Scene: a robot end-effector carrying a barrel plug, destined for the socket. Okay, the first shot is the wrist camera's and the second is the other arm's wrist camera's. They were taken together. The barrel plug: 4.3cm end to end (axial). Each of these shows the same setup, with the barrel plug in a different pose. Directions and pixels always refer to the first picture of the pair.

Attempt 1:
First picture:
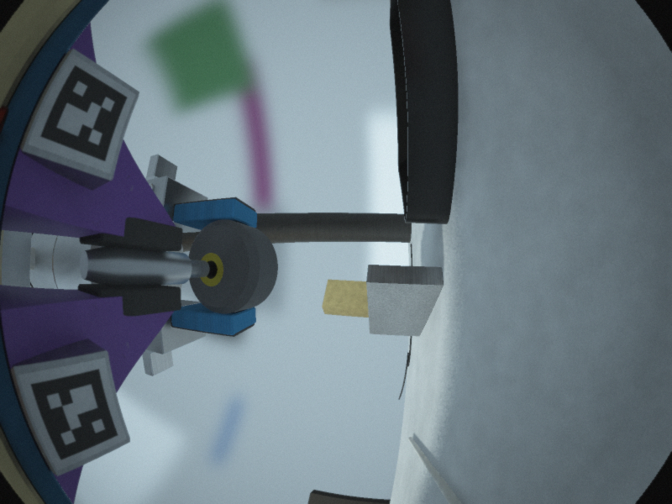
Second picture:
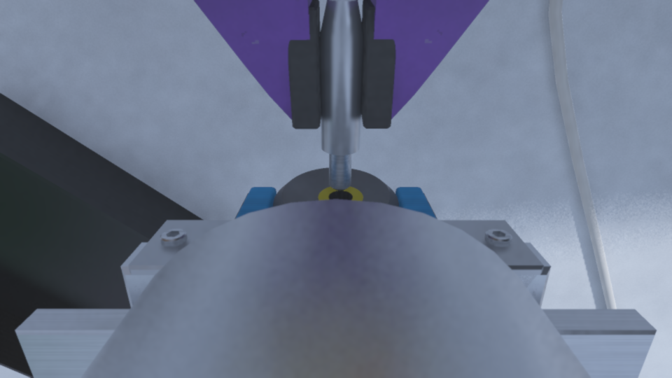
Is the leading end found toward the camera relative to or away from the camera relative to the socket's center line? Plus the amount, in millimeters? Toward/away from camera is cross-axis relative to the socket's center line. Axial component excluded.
0 mm
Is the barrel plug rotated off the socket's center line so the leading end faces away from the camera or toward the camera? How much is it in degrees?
0°
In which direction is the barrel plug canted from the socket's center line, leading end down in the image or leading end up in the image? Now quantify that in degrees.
0°

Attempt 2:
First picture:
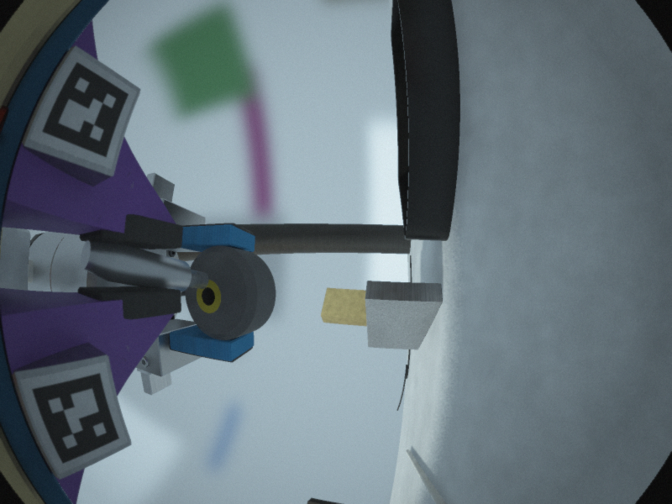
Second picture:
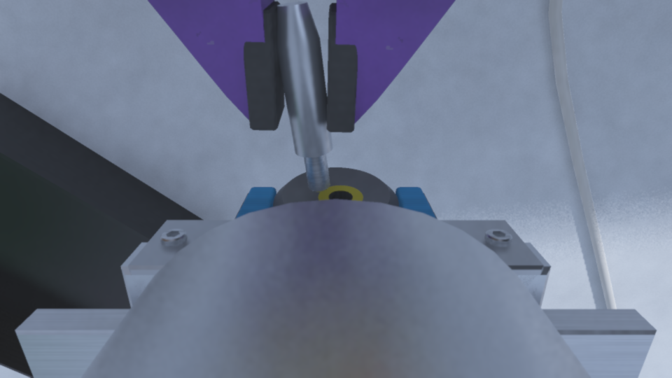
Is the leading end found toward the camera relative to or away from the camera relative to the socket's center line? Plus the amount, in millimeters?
1 mm toward
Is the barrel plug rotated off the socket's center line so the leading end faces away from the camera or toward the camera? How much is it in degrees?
1° away
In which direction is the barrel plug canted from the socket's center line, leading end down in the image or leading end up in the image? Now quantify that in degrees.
6° down

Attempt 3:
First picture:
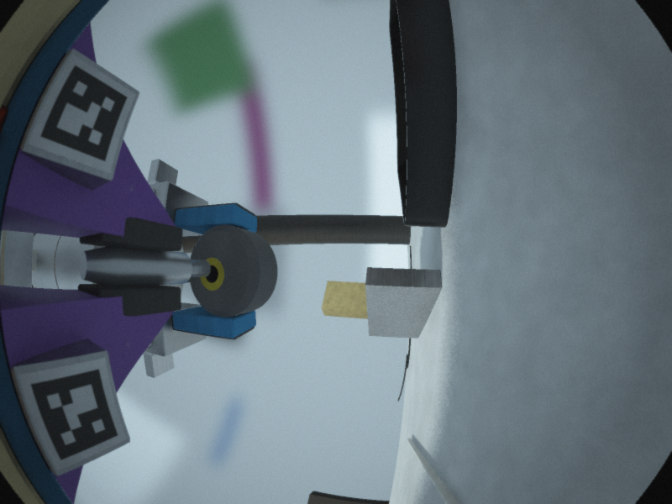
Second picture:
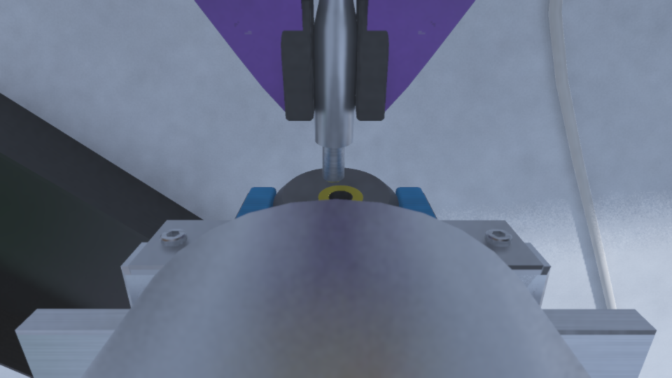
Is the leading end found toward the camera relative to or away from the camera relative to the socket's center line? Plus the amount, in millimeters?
1 mm toward
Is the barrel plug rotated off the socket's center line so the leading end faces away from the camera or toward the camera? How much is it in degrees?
2° toward
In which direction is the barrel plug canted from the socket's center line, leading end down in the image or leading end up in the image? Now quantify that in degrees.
1° up

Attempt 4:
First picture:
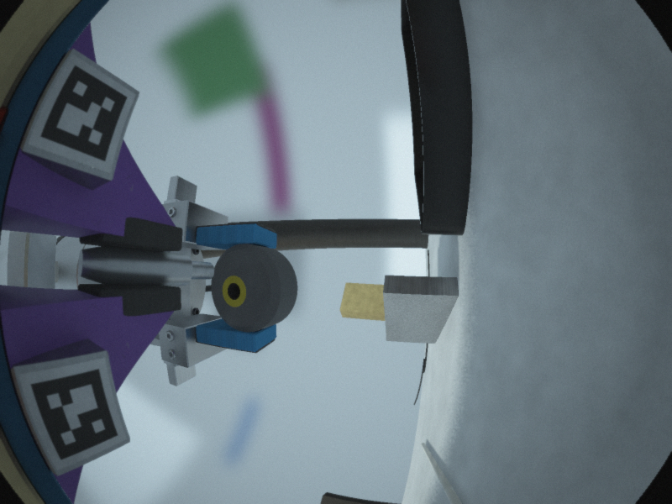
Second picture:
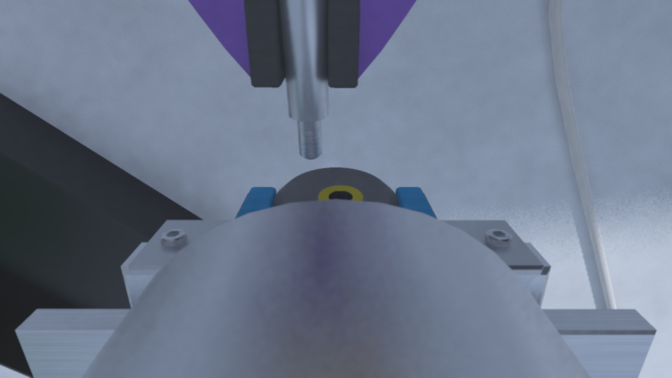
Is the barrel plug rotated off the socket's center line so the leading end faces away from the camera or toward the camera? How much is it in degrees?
4° toward
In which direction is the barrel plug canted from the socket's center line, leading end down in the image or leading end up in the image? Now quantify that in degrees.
1° down

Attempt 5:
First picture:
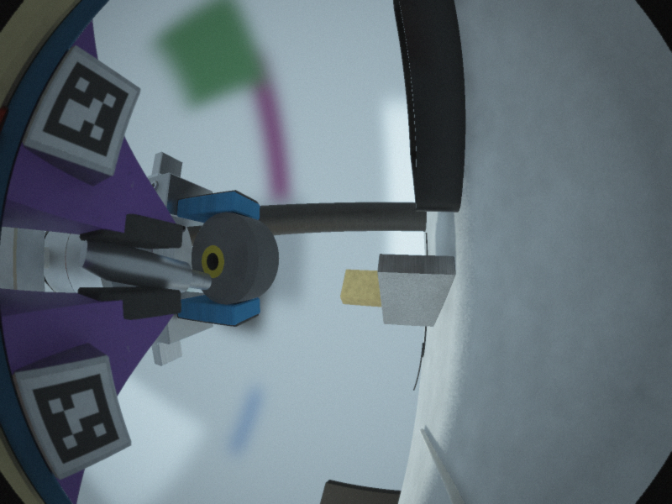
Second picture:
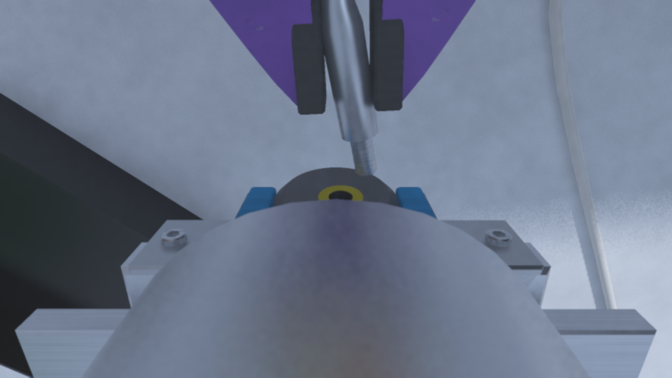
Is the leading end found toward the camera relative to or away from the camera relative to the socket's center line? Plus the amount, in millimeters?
2 mm toward
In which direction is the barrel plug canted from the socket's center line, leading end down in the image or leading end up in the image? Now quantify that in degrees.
11° down
